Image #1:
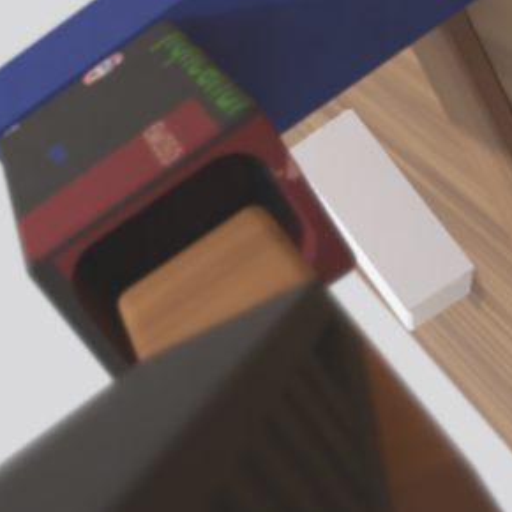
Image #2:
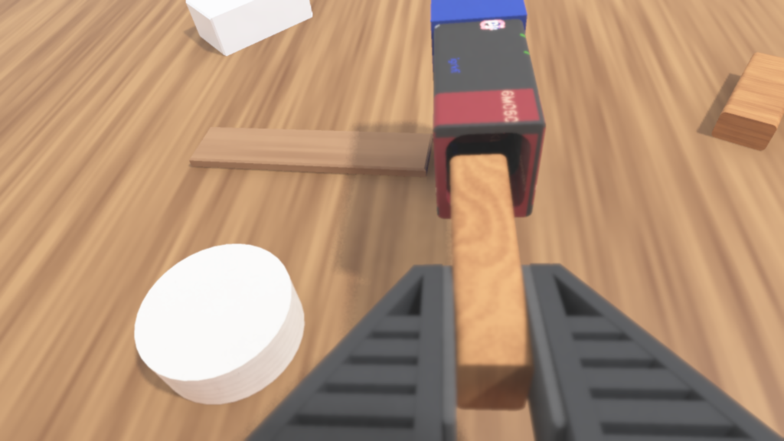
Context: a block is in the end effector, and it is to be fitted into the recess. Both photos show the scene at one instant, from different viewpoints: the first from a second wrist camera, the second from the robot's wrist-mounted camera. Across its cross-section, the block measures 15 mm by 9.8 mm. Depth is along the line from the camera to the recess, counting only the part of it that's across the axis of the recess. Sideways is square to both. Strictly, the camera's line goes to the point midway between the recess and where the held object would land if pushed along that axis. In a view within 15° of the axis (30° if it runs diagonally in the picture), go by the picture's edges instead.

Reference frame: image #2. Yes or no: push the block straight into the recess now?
Yes. It's lined up and straight, so slide it straight in.
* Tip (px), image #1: (215, 291)
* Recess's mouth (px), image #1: (196, 266)
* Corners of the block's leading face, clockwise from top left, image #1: (112, 300), (258, 199), (314, 282), (173, 378)
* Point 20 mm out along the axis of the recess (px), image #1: (260, 377)
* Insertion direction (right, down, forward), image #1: [-0.15, -0.38, 0.91]
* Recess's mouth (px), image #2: (486, 176)
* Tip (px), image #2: (477, 185)
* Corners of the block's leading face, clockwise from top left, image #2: (450, 156), (506, 154), (501, 212), (451, 213)
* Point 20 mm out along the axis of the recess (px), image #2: (494, 261)
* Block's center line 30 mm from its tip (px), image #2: (487, 330)
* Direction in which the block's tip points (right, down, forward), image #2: [0.06, -0.75, 0.66]
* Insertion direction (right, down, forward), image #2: [0.06, -0.75, 0.66]
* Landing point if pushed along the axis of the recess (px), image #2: (476, 177)
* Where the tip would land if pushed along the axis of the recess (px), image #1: (208, 280)
